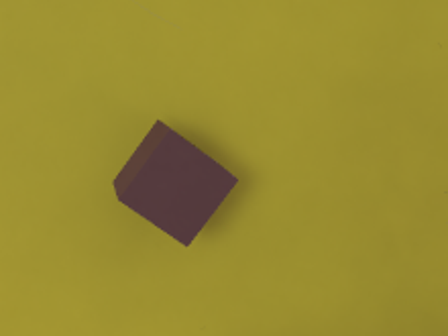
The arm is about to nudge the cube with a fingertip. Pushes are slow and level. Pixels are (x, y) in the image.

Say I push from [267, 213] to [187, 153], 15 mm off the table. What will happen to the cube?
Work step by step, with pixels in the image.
In the image, it goes mostly left.
The center of mass is at [172, 180].
The push's line passes above the center of mass.
Pushing left, above the center of mass, turns it counterclockwise.
Answer: It slides, and turns counterclockwise by about 45° (seen from above).
